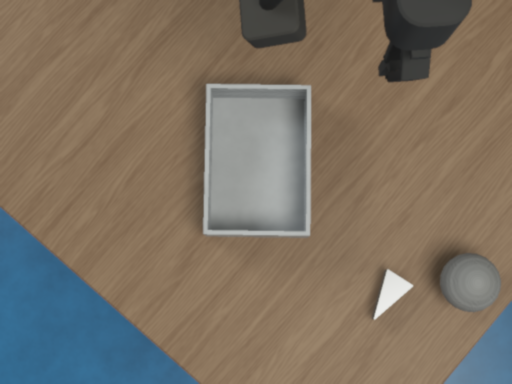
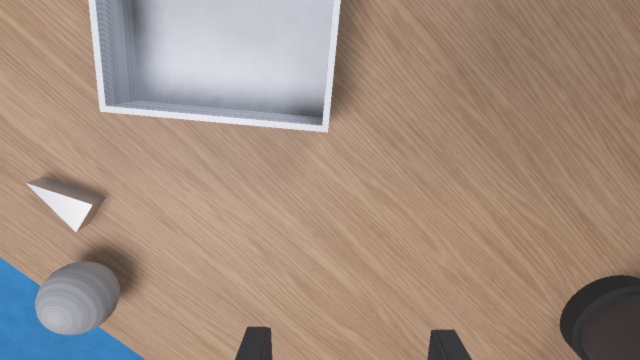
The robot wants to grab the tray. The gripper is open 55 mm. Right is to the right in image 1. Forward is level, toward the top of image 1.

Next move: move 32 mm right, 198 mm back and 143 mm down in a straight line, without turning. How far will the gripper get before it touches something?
All the way
